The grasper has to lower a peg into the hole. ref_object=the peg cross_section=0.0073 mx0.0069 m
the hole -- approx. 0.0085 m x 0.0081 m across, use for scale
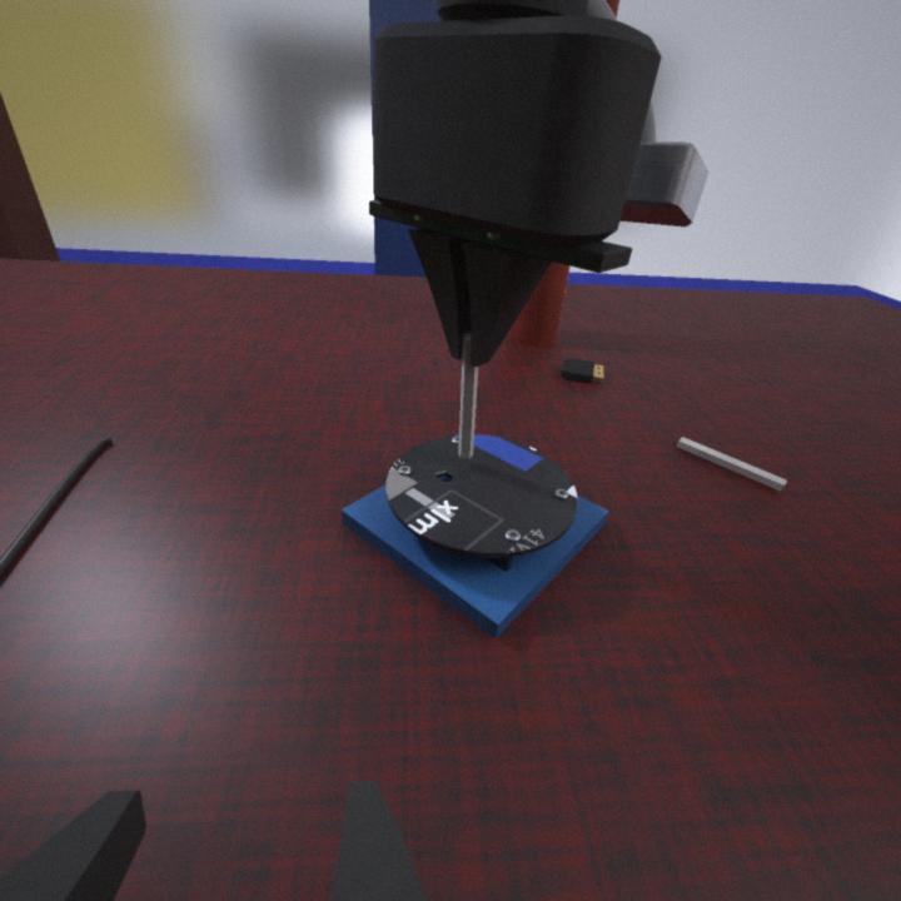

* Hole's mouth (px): [444, 476]
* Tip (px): [465, 455]
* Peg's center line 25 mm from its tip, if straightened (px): [469, 411]
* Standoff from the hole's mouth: 4 mm
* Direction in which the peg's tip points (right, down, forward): [-0.02, 0.83, 0.56]
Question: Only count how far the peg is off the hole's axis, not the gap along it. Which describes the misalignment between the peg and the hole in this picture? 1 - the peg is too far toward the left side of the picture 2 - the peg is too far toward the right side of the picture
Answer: 2
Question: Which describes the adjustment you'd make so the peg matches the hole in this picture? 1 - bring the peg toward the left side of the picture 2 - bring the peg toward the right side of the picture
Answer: 1
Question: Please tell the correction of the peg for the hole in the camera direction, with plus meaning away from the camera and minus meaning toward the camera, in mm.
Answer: -13 mm
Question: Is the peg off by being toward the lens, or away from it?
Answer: Away from the lens, 13 mm.
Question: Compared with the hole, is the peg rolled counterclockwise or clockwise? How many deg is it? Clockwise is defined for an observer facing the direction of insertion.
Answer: Hard to tell from this view: somewhere between 20 degrees clockwise and 13 degrees counterclockwise. A closer look or another angle would help.
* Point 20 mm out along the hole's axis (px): [447, 441]
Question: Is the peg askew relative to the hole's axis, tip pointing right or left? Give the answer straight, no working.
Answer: Right
